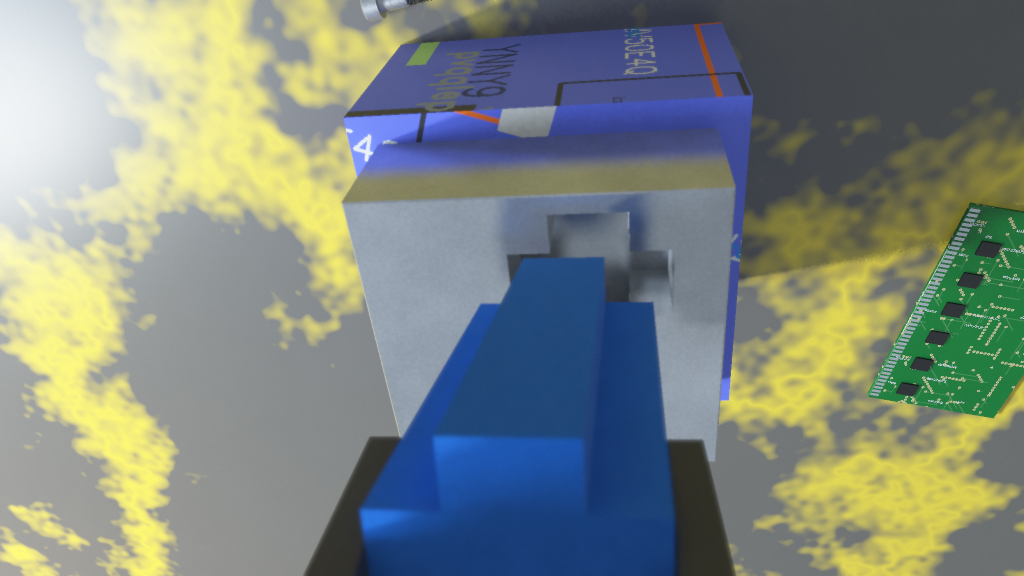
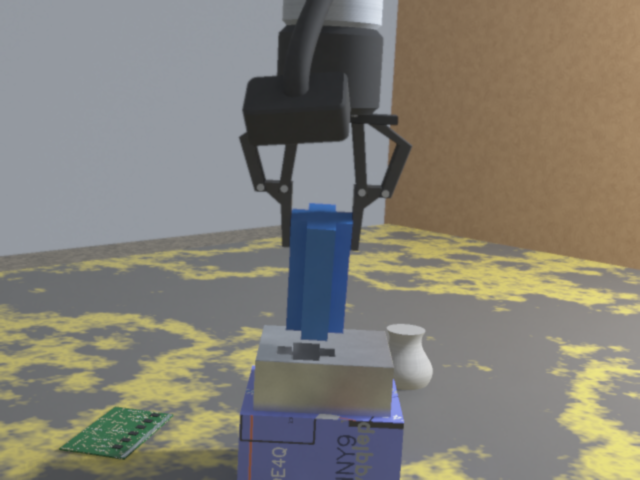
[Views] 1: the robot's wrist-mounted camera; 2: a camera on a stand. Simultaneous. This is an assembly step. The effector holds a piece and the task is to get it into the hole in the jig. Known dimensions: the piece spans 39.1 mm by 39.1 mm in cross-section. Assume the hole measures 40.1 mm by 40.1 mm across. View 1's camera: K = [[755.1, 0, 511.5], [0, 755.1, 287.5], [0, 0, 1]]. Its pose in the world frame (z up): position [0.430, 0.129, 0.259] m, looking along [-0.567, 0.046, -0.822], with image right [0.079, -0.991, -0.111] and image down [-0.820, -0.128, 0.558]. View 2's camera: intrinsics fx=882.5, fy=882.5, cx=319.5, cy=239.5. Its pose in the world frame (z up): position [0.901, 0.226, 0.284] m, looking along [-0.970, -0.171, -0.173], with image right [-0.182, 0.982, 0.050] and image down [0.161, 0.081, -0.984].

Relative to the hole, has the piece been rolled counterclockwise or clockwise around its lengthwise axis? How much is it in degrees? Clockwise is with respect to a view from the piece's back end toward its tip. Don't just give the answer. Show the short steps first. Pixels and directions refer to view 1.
Across its tip, its midline runs from (483, 340) to (653, 339)
Matched to the hole, that would run from (483, 340) to (653, 339)
So it's rolled about 0°
Final answer: 0°

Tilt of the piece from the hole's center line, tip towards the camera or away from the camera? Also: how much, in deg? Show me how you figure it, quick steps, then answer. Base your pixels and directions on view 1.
If it were straight, the piece would be seen about 38° from end-on
It's seen about 22° from end-on
Its back end leans 38 - 22 = 16° towards the camera, so its tip points away from the camera
Final answer: away, 16°

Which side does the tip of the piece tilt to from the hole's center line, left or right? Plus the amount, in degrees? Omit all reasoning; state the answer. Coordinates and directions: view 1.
right, 2°

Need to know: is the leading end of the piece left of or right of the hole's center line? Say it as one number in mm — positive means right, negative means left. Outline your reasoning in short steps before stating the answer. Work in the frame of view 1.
Tip at (566, 340), hole at (590, 285)
Gap along the axis ≈ 18.3 mm
Pushed straight in, it lands at (570, 294)
Its miss has a component of 19.5 px left
Scale that way ≈ 4.05 px/mm
Offset = 19.5 / 4.05 = 4.8 mm
Final answer: -4.8

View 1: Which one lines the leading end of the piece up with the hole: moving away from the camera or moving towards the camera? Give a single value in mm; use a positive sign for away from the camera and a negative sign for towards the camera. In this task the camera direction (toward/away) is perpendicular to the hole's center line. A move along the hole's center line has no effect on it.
-3.2

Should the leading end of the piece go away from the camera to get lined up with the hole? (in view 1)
no
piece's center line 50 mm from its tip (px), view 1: (543, 448)
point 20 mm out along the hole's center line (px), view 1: (588, 334)
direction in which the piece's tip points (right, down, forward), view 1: [0.15, -0.30, 0.94]
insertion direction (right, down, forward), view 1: [0.11, -0.56, 0.82]
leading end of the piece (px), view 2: (314, 324)
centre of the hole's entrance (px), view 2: (306, 351)
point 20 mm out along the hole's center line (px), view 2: (307, 323)
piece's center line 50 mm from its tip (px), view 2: (319, 260)
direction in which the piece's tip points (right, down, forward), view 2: [-0.06, 0.89, 0.45]
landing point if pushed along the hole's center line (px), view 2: (313, 350)

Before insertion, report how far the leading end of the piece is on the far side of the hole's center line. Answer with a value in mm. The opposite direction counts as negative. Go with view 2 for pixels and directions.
2.7
